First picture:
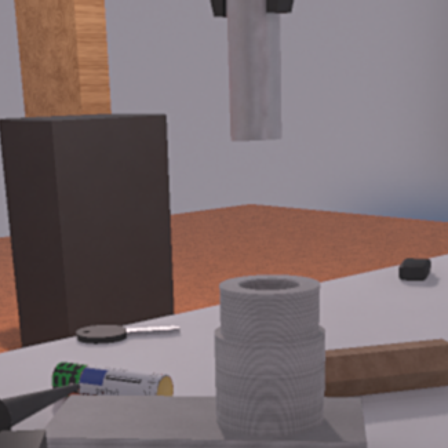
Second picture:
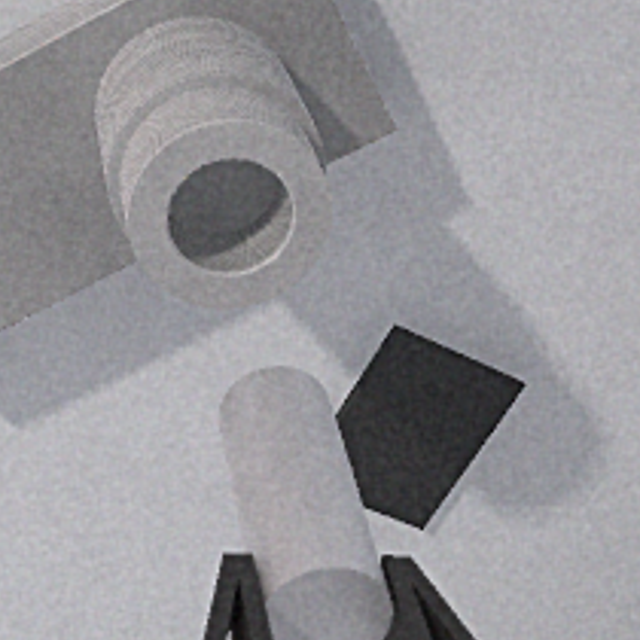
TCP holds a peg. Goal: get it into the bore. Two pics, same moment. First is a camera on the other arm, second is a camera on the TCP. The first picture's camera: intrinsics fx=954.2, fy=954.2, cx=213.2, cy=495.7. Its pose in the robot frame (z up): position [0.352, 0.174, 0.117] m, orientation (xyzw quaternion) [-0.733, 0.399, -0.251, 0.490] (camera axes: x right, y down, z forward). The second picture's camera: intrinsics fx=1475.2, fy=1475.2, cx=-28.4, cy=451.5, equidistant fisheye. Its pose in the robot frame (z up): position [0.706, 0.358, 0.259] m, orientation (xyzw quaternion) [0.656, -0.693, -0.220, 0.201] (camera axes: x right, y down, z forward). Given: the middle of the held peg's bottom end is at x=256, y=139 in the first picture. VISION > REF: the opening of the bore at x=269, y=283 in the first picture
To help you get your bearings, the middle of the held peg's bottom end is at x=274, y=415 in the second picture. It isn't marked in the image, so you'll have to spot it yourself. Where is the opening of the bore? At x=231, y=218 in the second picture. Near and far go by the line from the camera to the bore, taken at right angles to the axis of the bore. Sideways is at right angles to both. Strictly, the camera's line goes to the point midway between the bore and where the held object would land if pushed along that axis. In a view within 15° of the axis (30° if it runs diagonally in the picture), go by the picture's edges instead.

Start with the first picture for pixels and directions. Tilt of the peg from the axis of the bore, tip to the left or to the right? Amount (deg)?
right, 1°

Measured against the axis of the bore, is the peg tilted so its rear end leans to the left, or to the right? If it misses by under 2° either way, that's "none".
none

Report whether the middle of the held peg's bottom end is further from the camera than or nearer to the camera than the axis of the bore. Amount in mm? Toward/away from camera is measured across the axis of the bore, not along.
nearer, 6.3 mm

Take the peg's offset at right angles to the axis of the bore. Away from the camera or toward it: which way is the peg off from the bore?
toward

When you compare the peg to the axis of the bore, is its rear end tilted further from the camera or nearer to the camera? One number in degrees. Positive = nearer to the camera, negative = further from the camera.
-1

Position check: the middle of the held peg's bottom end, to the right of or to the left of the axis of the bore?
left
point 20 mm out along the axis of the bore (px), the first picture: x=269, y=217
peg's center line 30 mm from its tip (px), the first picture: x=253, y=23
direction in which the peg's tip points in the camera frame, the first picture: [0.04, 0.92, 0.38]
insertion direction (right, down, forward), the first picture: [0.02, 0.92, 0.39]
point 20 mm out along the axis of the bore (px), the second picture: x=251, y=281
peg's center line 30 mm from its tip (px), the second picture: x=311, y=562
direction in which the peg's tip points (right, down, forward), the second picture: [0.03, -0.57, 0.82]
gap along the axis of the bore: 42.5 mm
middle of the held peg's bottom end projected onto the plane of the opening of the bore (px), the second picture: x=229, y=262
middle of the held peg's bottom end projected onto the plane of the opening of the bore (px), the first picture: x=256, y=288

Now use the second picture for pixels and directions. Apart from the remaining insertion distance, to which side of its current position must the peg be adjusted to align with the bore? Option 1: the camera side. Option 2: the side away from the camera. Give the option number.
1

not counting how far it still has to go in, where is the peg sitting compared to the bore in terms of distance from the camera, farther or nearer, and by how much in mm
farther, 7.0 mm
